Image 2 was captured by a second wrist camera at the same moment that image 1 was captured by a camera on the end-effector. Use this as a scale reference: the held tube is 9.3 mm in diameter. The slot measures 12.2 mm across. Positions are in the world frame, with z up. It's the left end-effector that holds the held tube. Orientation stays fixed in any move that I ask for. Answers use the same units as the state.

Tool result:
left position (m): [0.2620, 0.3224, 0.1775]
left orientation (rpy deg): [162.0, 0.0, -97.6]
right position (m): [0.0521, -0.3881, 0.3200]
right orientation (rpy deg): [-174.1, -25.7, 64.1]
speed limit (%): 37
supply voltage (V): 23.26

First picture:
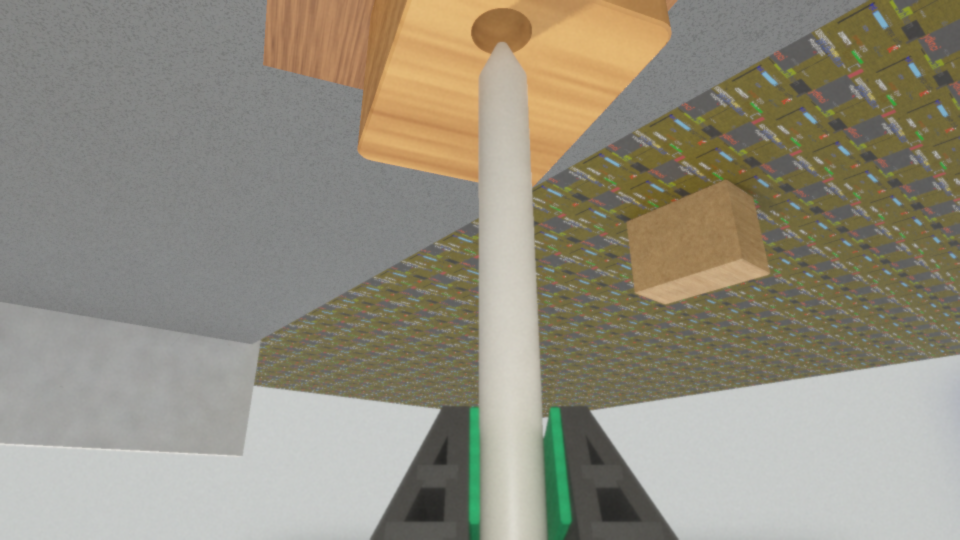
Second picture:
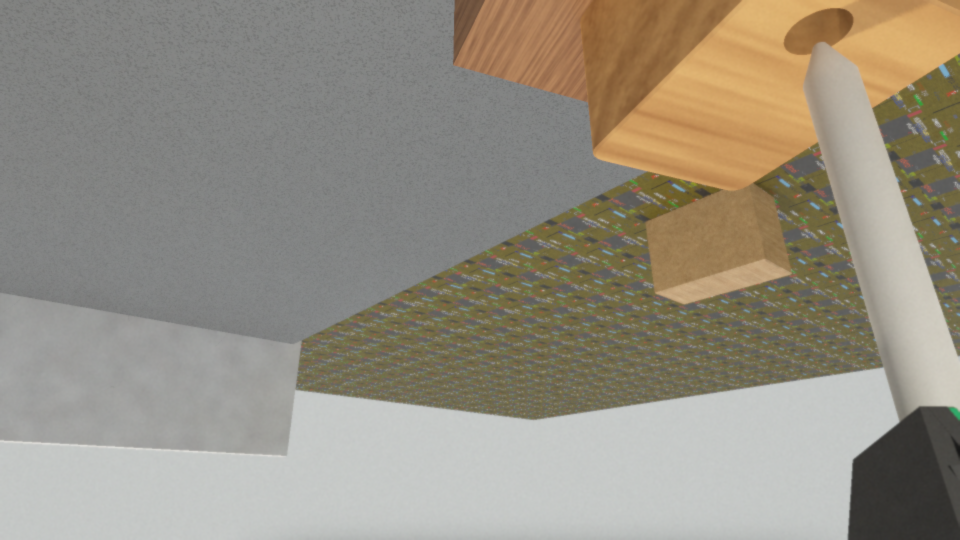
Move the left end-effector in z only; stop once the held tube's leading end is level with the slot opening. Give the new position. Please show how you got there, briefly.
Now at [0.2620, 0.3224, 0.1775]
Move by [0.0000, 0.0000, -0.0029]
x: 0.2620 + 0.0000 = 0.2620
y: 0.3224 + 0.0000 = 0.3224
z: 0.1775 - 0.0029 = 0.1746
Answer: [0.2620, 0.3224, 0.1746]

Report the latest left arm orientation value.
[162.0, 0.0, -97.6]
